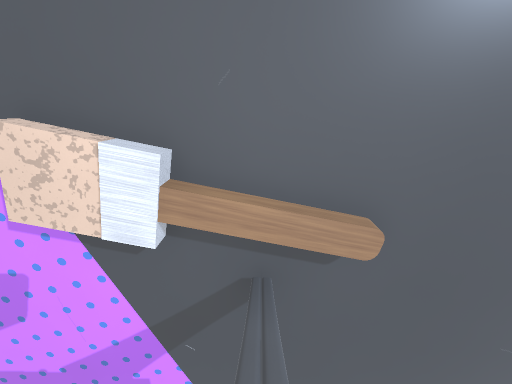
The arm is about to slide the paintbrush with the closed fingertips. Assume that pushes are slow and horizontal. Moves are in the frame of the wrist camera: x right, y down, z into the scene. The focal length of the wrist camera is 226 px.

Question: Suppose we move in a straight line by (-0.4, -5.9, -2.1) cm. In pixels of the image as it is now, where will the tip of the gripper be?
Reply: (253, 178)

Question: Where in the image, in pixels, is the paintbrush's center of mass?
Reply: (162, 199)

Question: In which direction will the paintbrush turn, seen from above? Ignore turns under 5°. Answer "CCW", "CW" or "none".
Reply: CCW

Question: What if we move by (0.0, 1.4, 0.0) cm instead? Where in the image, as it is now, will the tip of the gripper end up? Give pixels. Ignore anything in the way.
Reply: (261, 310)
